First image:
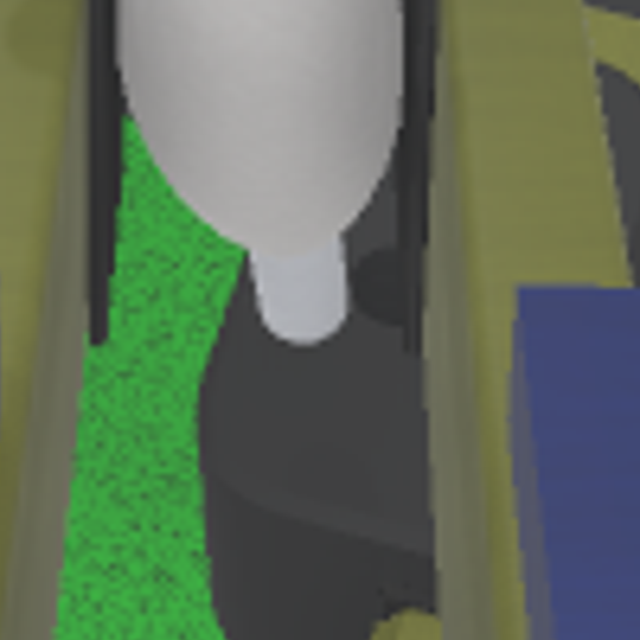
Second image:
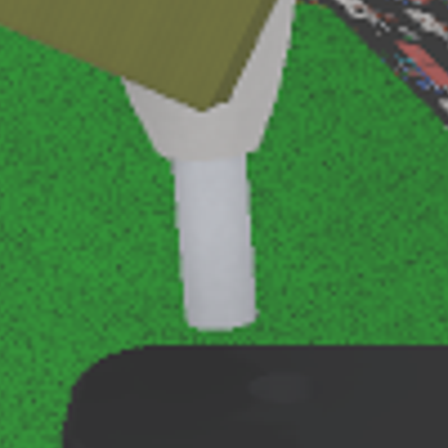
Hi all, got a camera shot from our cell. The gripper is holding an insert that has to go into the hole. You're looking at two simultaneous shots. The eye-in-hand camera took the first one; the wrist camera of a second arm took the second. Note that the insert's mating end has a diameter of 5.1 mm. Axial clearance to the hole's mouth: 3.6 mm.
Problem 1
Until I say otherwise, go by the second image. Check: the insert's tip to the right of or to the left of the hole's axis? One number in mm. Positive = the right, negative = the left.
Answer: -4.4
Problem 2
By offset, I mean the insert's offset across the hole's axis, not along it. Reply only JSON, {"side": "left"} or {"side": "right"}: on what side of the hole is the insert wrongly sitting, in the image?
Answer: {"side": "left"}
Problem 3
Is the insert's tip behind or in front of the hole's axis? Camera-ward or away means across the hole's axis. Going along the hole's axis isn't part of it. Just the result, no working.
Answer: behind
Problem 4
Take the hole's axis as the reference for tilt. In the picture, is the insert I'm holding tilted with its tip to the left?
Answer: No
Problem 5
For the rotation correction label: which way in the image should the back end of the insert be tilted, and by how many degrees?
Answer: Right, 3°
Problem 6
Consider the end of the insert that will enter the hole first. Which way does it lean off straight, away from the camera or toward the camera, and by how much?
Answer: Toward the camera, 3°
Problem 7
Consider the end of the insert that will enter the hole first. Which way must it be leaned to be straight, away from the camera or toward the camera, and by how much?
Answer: Away from the camera, 3°
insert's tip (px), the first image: [304, 303]
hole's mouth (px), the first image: [395, 285]
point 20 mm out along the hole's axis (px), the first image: [400, 98]
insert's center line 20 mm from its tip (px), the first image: [275, 127]
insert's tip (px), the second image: [221, 319]
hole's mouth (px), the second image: [285, 387]
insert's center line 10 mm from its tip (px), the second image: [210, 181]
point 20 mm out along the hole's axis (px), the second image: [283, 108]
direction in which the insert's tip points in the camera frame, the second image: [0.06, 0.91, 0.40]
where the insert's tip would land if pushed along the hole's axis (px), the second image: [222, 365]
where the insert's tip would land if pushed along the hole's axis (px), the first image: [305, 334]
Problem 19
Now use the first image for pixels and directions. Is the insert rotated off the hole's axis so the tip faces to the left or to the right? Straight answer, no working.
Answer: right
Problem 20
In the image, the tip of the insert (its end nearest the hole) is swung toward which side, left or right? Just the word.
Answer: right
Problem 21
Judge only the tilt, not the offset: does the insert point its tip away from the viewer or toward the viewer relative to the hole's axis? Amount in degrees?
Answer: 2° away
